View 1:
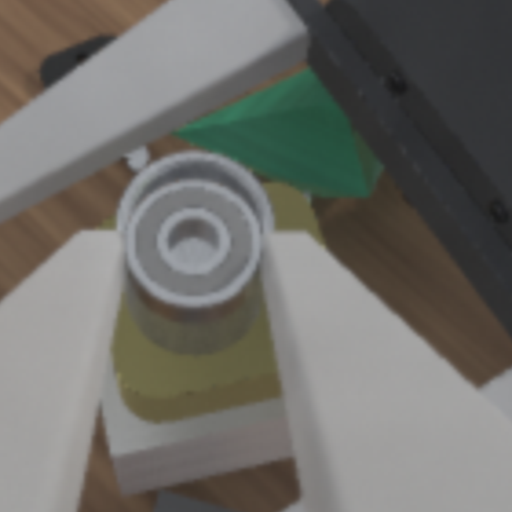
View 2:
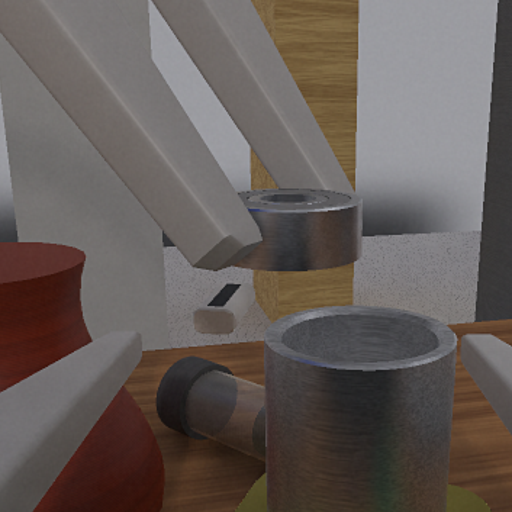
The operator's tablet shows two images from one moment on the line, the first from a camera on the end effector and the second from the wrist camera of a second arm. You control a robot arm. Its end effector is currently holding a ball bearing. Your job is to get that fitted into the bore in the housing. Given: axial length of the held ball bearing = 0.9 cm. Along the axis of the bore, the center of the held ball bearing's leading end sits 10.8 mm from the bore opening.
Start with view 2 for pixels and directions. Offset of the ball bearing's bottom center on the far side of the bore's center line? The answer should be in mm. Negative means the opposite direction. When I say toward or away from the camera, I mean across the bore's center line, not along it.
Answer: 7
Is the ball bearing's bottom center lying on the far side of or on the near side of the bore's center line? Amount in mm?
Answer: 7 mm to the far side
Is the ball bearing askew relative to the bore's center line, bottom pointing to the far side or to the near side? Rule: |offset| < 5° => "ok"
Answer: ok
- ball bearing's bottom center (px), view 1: (193, 261)
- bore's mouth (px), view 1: (195, 220)
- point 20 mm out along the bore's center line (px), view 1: (195, 170)
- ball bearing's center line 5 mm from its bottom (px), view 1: (193, 249)
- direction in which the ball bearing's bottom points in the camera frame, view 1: [-0.02, 0.44, 0.90]
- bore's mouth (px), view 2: (360, 332)
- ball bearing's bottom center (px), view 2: (288, 253)
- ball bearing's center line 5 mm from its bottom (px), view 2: (288, 222)
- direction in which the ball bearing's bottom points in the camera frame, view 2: [0.00, 0.95, 0.30]
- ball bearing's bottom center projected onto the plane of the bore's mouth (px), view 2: (288, 318)
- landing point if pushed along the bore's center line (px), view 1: (193, 284)
